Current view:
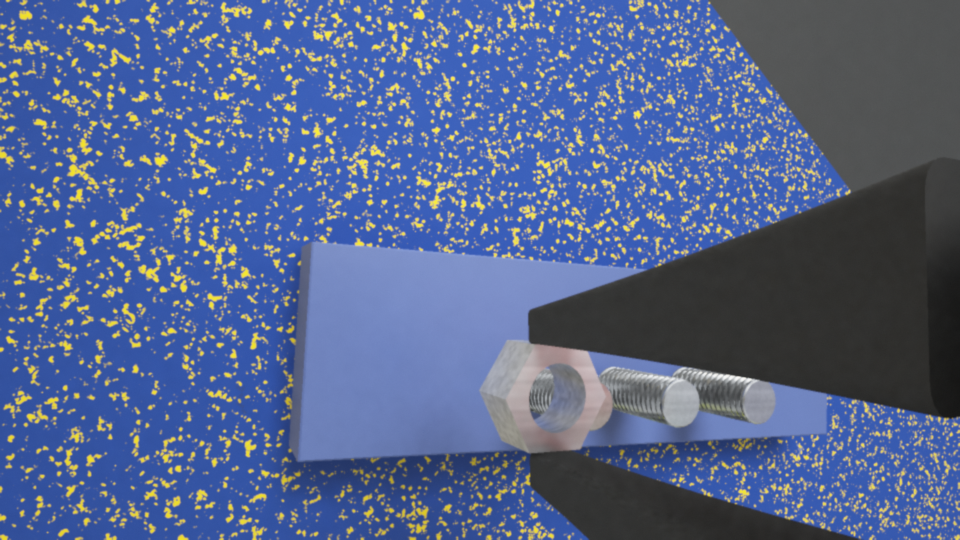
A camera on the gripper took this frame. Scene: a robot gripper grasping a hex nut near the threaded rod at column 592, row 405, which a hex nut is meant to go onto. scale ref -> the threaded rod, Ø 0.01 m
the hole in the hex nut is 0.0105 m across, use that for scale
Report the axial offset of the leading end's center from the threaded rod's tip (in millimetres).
9 mm

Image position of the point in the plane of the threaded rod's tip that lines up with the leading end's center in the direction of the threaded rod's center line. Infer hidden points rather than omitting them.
(503, 381)

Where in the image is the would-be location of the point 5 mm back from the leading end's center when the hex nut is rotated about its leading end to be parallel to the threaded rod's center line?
(542, 393)

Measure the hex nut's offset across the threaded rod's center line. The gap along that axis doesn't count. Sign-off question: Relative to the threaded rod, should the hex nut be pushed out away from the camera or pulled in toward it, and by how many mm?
Out away from the camera, 20 mm

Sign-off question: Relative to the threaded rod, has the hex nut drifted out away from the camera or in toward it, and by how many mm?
In toward the camera, 20 mm

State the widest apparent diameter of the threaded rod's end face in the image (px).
51 px

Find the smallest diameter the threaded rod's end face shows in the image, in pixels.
42 px

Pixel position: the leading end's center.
(527, 389)

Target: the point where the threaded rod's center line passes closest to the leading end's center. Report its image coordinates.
(622, 414)

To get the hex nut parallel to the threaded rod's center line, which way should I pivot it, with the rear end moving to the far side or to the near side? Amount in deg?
Near side, 5°
